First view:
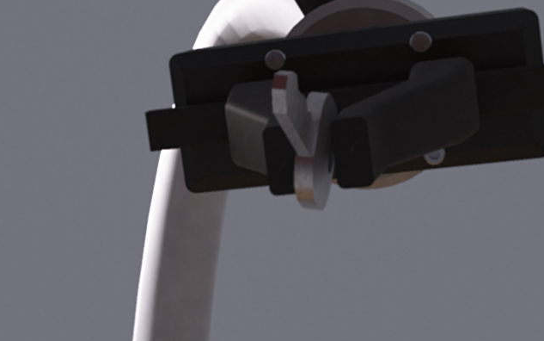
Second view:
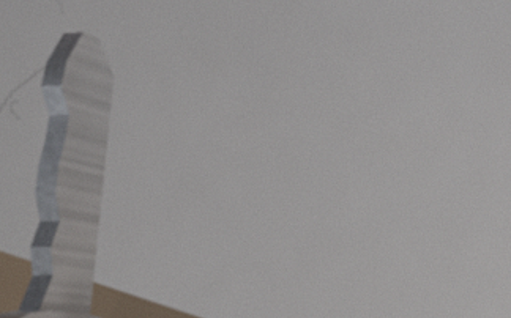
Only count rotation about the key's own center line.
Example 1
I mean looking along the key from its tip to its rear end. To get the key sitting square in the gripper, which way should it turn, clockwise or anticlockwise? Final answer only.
anticlockwise
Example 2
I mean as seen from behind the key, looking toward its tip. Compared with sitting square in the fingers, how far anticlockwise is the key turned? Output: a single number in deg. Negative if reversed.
12
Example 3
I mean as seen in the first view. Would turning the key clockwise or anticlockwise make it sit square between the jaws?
anticlockwise
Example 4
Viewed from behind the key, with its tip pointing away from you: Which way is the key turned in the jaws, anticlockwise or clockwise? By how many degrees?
anticlockwise, 12°
